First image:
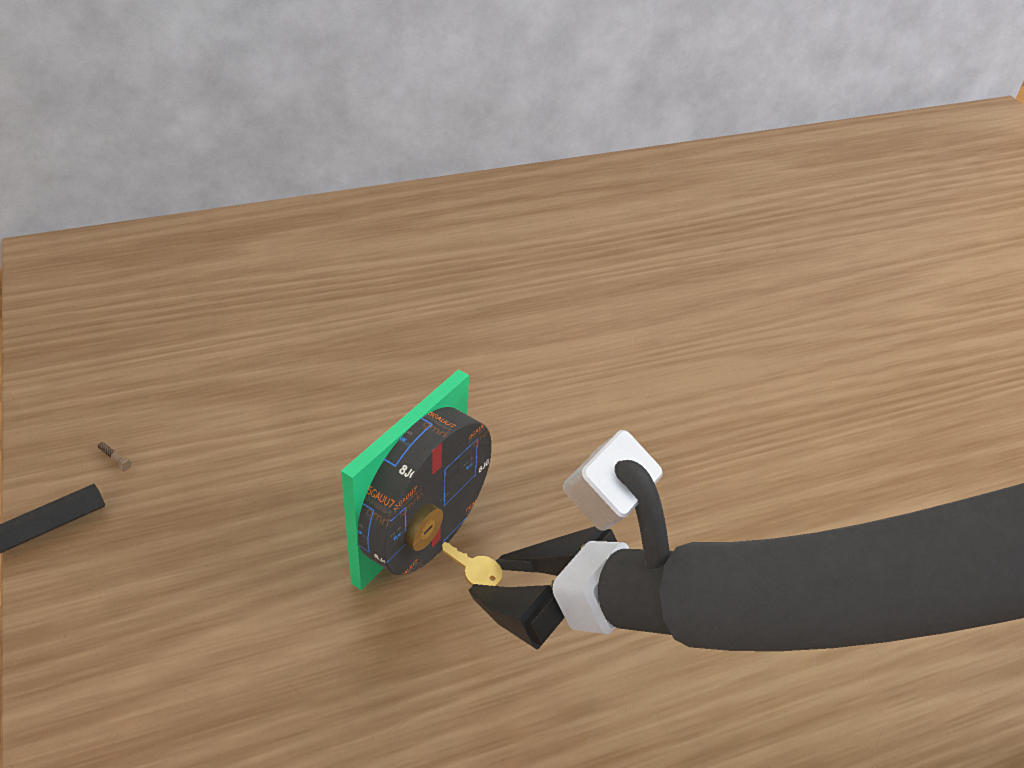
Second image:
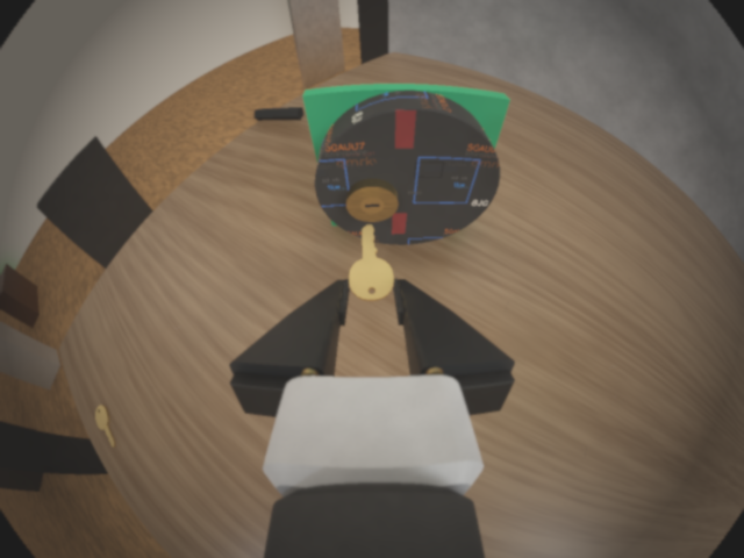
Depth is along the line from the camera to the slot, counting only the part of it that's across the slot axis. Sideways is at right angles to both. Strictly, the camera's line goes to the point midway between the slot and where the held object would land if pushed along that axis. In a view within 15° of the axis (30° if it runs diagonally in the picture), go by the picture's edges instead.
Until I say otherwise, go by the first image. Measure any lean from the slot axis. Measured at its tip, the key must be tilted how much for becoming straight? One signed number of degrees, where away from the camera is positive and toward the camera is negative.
+8°
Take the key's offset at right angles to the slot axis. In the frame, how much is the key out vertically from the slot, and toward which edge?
2.8 mm, toward the bottom edge
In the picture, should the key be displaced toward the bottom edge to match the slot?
No
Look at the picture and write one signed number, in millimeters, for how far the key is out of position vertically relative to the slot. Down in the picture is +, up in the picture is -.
+2.8 mm
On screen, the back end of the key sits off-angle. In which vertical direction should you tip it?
Up
